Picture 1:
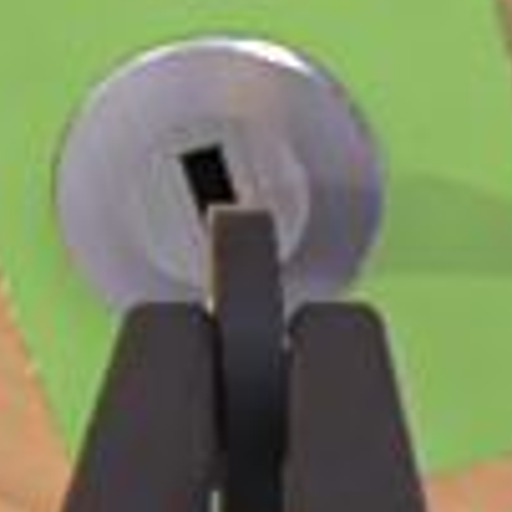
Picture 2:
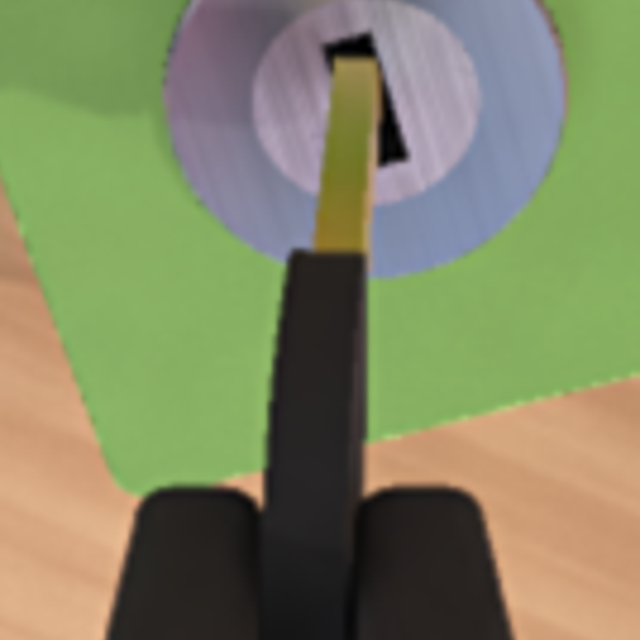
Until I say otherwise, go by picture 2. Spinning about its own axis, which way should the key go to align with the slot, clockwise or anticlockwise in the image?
It should go anticlockwise.
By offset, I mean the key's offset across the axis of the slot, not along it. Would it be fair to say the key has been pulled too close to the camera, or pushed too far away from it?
pulled
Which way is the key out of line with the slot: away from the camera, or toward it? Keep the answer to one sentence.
It is out of line toward the camera.
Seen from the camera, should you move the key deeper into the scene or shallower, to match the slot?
Deeper
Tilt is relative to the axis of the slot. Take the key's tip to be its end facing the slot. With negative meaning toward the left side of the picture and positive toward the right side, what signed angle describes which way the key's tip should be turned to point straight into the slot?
-5°
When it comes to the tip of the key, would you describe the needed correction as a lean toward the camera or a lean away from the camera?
Away
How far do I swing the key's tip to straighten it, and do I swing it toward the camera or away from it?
8°, away from the camera
